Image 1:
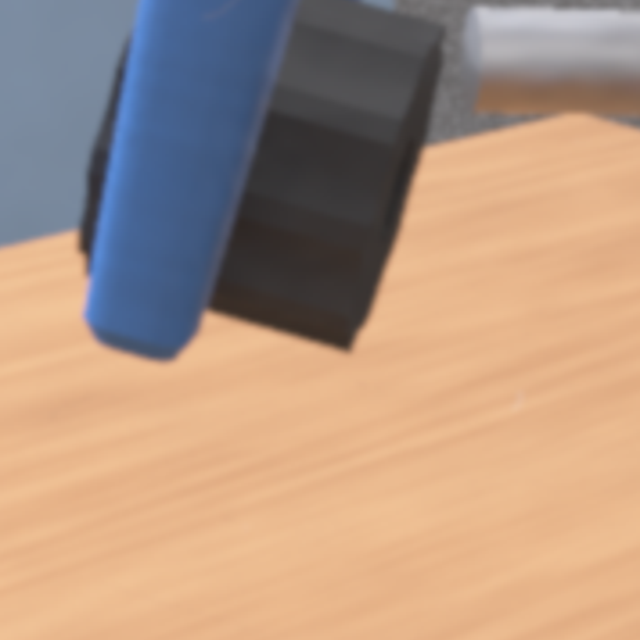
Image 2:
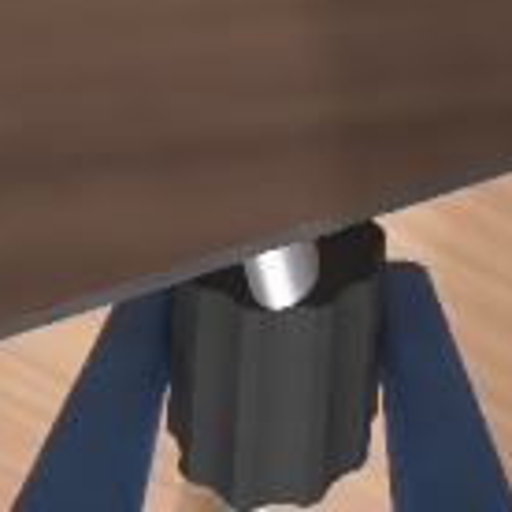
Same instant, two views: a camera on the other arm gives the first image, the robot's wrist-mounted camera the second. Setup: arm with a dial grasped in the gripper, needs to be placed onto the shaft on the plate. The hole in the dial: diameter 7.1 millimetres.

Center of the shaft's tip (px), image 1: (471, 60)
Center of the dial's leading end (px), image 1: (397, 188)
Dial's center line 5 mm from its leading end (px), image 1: (324, 167)
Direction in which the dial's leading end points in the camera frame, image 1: [0.96, 0.27, -0.07]
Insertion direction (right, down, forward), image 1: [0.98, 0.03, 0.19]
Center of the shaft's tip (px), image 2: (285, 274)
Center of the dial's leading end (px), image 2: (283, 236)
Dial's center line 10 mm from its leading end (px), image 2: (277, 334)
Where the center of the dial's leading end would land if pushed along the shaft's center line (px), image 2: (273, 204)
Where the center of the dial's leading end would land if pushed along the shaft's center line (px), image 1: (459, 189)
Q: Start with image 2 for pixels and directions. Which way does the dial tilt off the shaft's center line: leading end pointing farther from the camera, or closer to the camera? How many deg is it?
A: 7° farther
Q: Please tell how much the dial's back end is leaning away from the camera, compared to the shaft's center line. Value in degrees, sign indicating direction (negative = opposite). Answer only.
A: -7
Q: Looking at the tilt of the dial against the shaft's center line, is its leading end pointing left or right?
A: Right
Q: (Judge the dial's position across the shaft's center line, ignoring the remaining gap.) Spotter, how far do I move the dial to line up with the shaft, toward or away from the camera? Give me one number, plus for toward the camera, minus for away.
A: +9.1 mm
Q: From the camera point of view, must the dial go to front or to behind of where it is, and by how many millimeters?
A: To front, 9.1 mm
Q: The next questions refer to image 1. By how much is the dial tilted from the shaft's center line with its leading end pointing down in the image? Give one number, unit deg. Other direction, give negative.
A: 15
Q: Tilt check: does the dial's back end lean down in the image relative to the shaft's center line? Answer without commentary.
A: No
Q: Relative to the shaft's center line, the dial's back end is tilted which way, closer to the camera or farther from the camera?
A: Farther
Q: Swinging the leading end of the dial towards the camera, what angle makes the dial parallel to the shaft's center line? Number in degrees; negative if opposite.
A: -15
